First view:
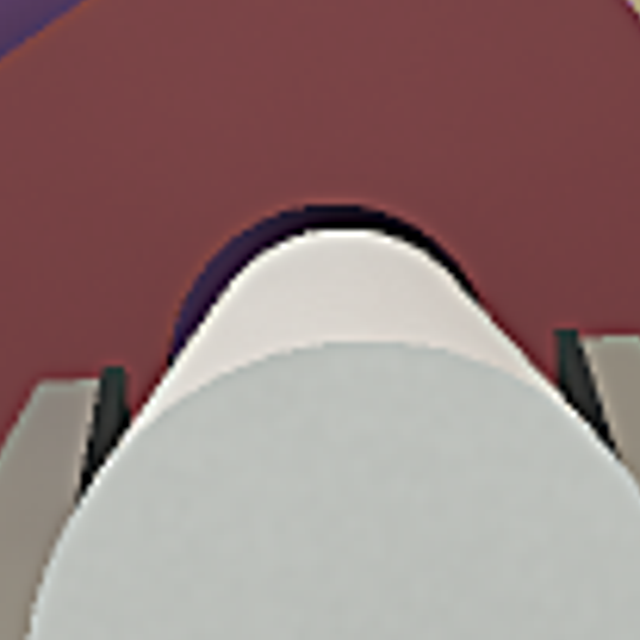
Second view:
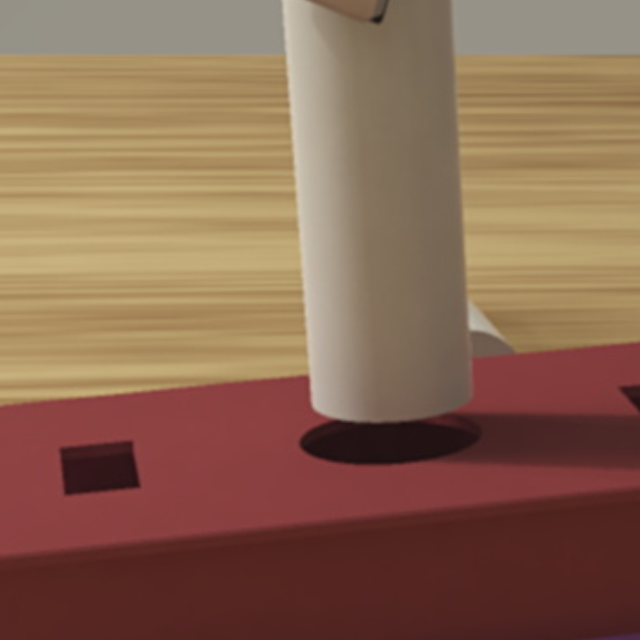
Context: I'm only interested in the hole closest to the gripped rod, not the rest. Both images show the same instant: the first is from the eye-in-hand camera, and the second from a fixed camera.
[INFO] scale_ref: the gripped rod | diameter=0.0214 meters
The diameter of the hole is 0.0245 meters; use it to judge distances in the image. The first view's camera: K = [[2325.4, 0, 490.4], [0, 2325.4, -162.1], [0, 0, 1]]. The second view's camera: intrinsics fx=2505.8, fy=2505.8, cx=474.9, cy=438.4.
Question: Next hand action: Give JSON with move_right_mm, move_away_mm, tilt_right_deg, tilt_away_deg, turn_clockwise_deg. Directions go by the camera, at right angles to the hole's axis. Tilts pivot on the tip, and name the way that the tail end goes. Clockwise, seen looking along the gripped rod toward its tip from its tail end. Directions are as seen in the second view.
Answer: {"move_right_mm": -0.6, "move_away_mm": -0.6, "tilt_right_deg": 0, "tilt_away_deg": 0, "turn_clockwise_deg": 0}
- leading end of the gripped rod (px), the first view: (343, 376)
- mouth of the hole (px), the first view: (331, 367)
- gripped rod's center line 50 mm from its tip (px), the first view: (349, 472)
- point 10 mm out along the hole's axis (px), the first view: (331, 380)
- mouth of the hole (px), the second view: (390, 436)
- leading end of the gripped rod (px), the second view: (392, 398)
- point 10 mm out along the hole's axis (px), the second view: (386, 364)
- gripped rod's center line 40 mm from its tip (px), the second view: (373, 99)
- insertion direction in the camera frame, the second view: [0.05, 0.95, 0.30]
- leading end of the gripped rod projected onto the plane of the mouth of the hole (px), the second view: (394, 435)
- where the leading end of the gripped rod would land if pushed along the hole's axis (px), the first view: (342, 369)
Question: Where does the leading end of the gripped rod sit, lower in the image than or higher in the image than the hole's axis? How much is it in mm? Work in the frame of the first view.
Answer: 0 mm
